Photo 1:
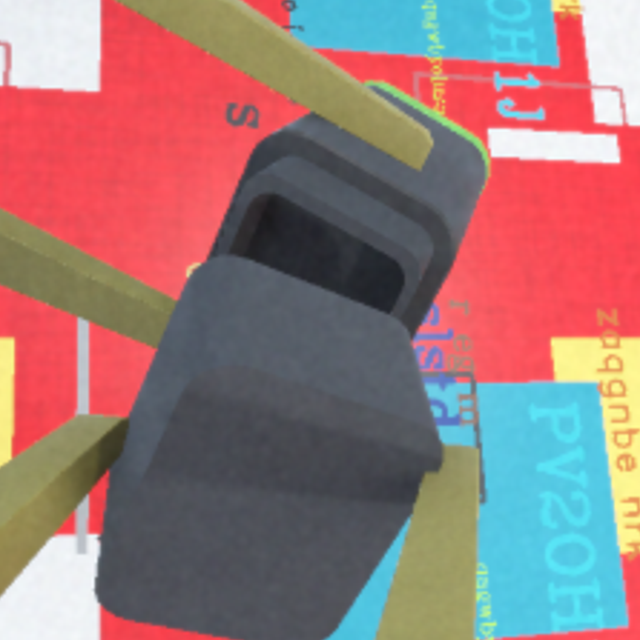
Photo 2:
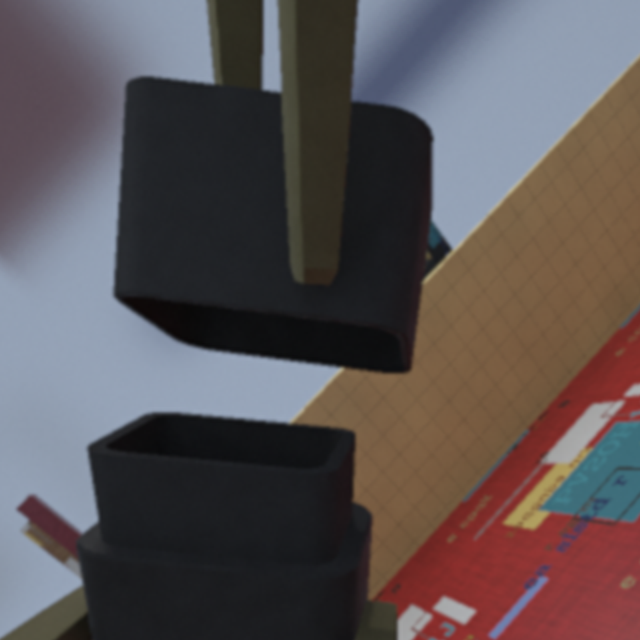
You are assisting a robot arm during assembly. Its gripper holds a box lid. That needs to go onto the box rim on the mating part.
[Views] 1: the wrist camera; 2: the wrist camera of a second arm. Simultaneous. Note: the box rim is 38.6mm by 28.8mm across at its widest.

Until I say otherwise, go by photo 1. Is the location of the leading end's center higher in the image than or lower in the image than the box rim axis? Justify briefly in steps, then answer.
Leading end at x=261, y=405, box rim at x=292, y=321
Gap along the axis ≈ 15.6 mm
Pushed straight on, it lands at x=289, y=365
Its miss has a component of 44.9 px down in the image
Scale that way ≈ 6.05 px/mm
Offset = 44.9 / 6.05 = 7.4 mm
So: Lower
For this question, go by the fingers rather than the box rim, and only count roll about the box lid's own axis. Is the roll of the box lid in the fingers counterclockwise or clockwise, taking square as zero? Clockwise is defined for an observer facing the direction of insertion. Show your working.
Across its leading end, its midline runs from x=147, y=369 to x=362, y=437
Square in the fingers, that would run from x=143, y=415 to x=372, y=395
So it's rolled about 28° clockwise
So: Clockwise
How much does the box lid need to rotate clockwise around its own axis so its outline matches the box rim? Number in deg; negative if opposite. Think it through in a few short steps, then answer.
Across its leading end, its midline runs from x=147, y=369 to x=362, y=437
Matched to the box rim, that would run from x=147, y=370 to x=363, y=436
So it's rolled about 1° clockwise
So: -1
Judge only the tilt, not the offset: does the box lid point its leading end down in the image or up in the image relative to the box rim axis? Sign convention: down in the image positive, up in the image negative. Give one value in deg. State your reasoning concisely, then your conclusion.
Leading end at x=261, y=405
20 mm back along its center line: x=267, y=493
If it were straight, that would be at x=216, y=469
The difference has a component of 28.7 px down in the image
At about 6.95 px/mm, that's 28.7 / 6.95 = 4.1 mm
Its tail end leans asin(4.1 / 20) = 12° that way, so its leading end points up in the image
So: -12
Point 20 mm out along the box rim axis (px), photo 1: x=254, y=368
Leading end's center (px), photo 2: x=277, y=339
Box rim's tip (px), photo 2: x=233, y=439
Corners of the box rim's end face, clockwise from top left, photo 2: x=75, y=451, x=152, y=409, x=359, y=429, x=334, y=476
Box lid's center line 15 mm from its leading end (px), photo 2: x=287, y=237
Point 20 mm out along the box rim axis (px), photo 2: x=226, y=306
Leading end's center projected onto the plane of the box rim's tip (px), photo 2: x=279, y=439
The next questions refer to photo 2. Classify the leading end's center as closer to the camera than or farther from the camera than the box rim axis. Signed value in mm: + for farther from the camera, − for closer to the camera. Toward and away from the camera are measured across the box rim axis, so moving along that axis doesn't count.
0.6
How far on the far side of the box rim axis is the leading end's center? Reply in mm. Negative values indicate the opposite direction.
0.6
